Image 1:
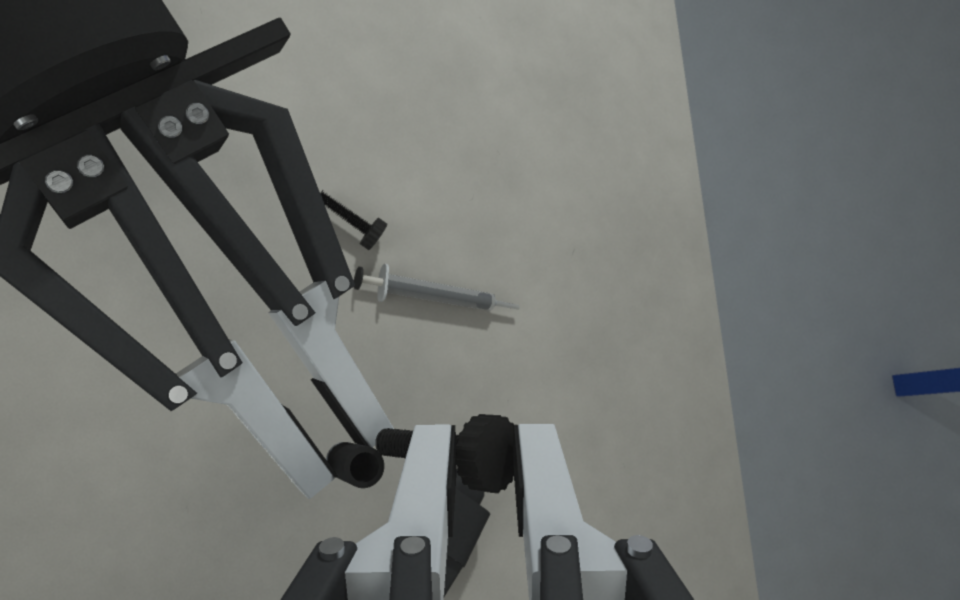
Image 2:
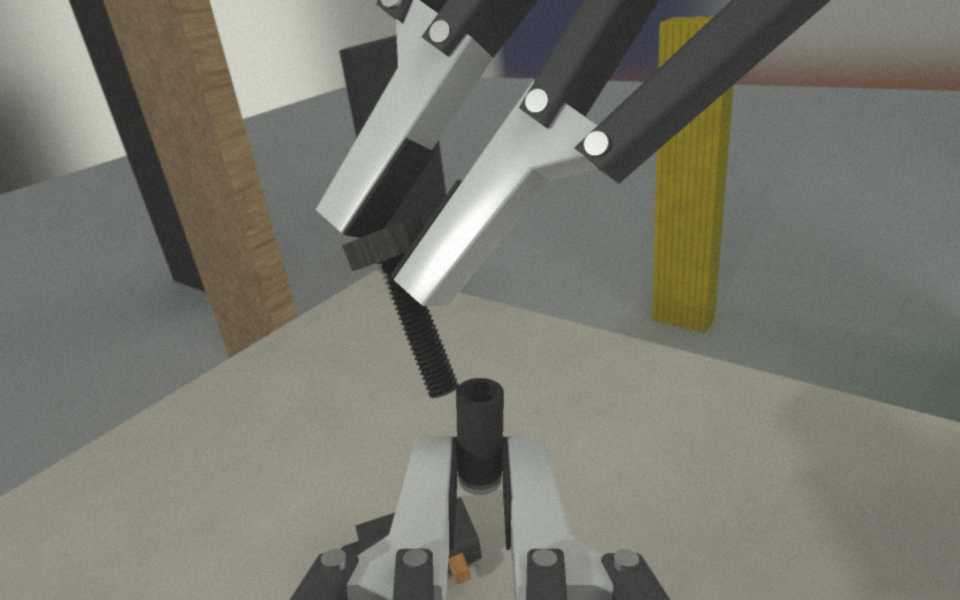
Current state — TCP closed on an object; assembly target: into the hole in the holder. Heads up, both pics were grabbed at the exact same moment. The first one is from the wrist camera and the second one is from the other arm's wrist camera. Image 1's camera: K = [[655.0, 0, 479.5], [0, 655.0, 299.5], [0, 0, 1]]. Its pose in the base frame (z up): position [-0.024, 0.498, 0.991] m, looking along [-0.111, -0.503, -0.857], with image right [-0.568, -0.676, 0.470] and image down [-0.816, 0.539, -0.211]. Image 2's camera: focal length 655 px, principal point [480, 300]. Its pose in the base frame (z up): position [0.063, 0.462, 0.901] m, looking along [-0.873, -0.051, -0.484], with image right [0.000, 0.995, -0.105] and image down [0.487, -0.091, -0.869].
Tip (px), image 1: [384, 441]
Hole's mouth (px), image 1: [364, 467]
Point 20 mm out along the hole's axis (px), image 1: [383, 473]
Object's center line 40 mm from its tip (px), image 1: [495, 453]
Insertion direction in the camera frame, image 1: [-0.40, 0.15, 0.90]
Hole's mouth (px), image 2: [480, 391]
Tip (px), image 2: [444, 391]
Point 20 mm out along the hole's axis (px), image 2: [480, 321]
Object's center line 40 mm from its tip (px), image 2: [382, 234]
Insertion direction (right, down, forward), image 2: [0.00, 0.88, 0.48]
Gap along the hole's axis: 1.9 mm
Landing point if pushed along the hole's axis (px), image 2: [444, 397]
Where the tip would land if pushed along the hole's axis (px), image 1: [382, 441]
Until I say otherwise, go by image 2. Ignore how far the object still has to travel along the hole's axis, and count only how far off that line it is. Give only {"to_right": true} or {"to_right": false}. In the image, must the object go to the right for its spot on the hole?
{"to_right": true}
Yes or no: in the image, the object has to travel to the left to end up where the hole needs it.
No
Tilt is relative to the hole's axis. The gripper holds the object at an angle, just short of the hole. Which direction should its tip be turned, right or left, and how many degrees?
Left, 20 degrees
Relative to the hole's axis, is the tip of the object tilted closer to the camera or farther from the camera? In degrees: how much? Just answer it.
Closer, 21 degrees
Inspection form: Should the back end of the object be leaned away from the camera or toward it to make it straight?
The back end should be leaned 21° toward the camera.
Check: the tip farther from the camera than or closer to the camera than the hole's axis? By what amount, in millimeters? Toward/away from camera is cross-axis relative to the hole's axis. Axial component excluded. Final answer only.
Closer, 2.1 mm
